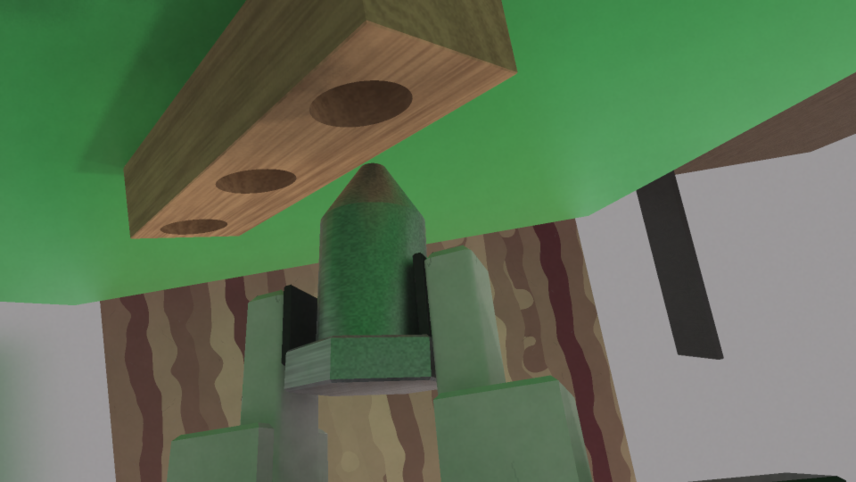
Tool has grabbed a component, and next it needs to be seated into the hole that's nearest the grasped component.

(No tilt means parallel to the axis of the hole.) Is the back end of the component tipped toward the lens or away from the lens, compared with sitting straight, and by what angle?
Toward the lens, 12°

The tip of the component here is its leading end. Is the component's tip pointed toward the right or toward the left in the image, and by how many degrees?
Toward the right, 8°

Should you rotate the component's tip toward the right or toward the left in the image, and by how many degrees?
Toward the left, 8°
